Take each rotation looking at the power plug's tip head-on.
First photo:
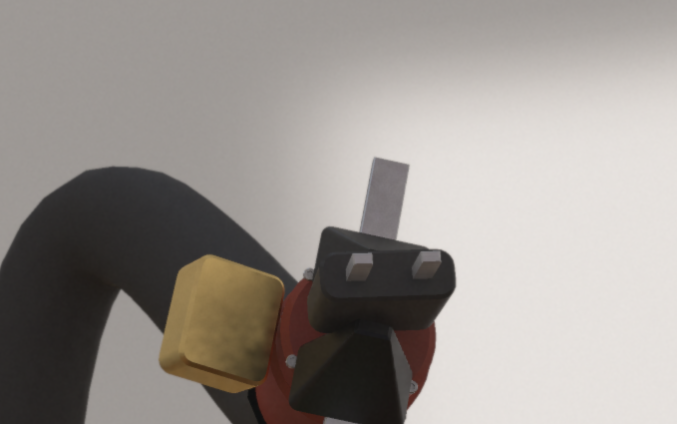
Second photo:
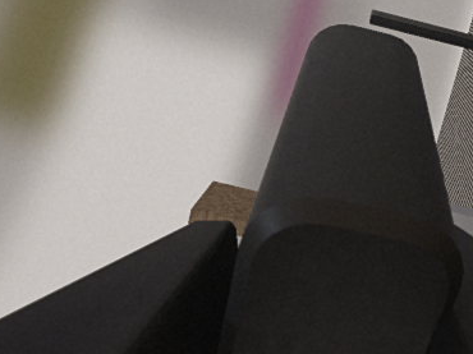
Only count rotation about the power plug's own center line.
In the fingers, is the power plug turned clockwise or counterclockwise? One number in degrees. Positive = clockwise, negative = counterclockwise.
-14.5
